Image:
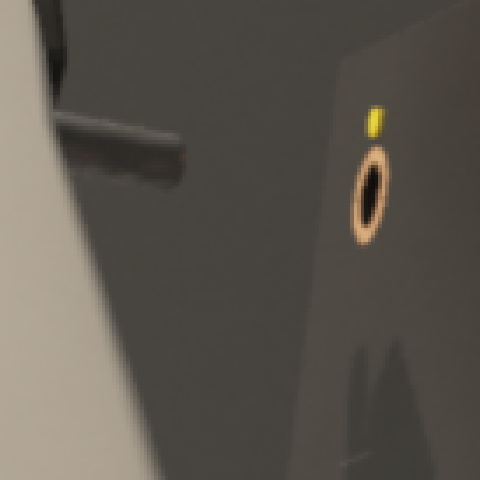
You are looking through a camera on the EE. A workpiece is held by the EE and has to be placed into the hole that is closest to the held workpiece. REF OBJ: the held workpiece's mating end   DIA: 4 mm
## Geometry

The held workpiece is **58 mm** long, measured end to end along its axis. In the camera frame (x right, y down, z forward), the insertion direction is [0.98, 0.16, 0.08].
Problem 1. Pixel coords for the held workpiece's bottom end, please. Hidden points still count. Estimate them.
(178, 164)

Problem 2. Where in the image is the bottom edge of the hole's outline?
(365, 228)

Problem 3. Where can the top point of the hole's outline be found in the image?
(376, 161)

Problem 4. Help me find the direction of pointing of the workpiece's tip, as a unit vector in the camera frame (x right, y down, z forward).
[0.96, 0.18, 0.19]

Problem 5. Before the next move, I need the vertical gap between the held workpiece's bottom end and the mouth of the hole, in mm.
14 mm

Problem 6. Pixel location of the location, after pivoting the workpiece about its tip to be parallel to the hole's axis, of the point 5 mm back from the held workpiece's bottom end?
(108, 153)

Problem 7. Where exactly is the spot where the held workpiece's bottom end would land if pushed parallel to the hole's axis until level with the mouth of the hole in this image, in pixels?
(370, 196)

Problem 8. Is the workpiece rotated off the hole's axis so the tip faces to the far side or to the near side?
far side

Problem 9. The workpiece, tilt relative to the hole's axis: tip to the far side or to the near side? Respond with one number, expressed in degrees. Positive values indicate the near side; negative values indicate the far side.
-6

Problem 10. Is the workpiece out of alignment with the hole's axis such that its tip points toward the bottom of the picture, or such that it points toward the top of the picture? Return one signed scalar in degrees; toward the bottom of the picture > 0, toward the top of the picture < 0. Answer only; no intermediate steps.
+1

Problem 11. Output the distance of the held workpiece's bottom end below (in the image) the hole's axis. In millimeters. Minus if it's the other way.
0

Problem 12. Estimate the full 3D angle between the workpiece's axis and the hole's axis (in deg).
7°
